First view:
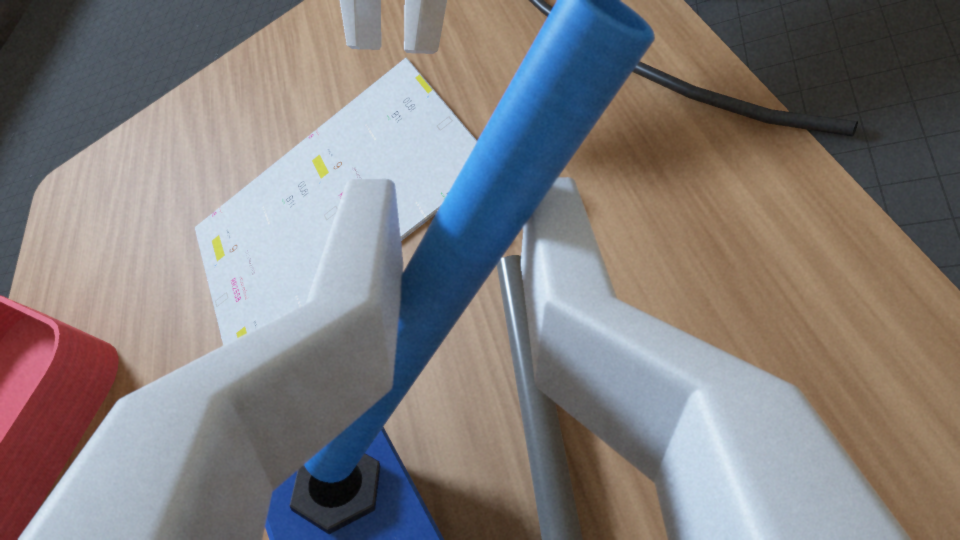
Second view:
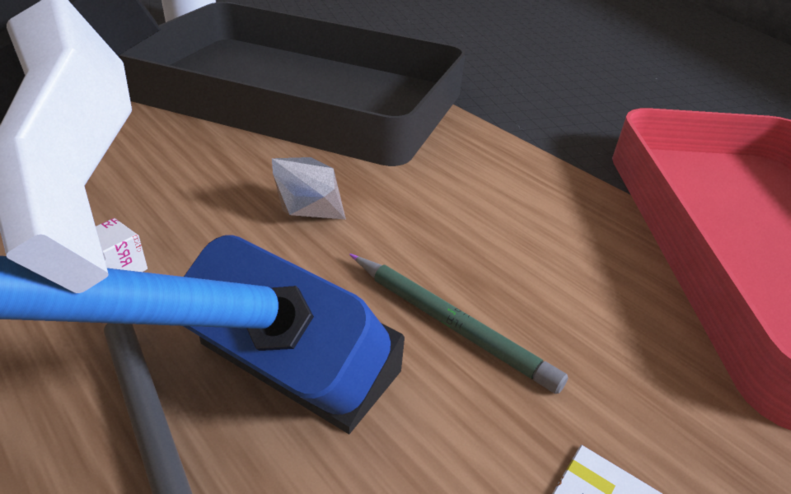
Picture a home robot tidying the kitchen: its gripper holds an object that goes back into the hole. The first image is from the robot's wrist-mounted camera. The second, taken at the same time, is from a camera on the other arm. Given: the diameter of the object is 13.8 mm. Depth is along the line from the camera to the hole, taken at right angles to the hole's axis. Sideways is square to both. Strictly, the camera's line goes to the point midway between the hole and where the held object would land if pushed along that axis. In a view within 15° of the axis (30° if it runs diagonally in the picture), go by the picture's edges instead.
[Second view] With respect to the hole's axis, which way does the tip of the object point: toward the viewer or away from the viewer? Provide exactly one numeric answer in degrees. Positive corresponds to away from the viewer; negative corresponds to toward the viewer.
-10

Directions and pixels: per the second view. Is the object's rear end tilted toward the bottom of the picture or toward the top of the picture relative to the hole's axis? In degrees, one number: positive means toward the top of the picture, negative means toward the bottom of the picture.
-24

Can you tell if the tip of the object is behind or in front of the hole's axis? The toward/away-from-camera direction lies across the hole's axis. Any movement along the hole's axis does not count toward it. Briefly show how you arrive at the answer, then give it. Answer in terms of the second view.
The second view: tip at (262,307), hole at (275,316)
The first view: tip at (329,456), hole at (335,482)
Let g be the gap along the axis, d the offset away from the second view's camera, and s the offset downward in the second view
s ≈ 0.4 mm
In the second view it looks 5.1 mm out along the axis: 0.51 g + 0.86 d = 5.1
In the first view it looks 6.5 mm out along the axis: 0.5 g - 0.87 d - 0.05 s = 6.5
Solving: g = 11.5 mm, d = -0.9 mm
So: in front

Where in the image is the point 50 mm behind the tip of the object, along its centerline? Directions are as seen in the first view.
(402,341)

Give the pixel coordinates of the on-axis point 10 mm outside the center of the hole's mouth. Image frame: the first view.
(329,463)

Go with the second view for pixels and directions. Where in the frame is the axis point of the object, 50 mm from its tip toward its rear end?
(117,296)

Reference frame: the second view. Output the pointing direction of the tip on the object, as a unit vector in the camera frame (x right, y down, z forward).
[0.56, 0.14, 0.82]

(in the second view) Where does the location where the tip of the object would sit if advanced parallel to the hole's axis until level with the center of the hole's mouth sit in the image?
(276,318)

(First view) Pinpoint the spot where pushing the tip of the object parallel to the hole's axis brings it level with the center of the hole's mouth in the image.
(336,478)
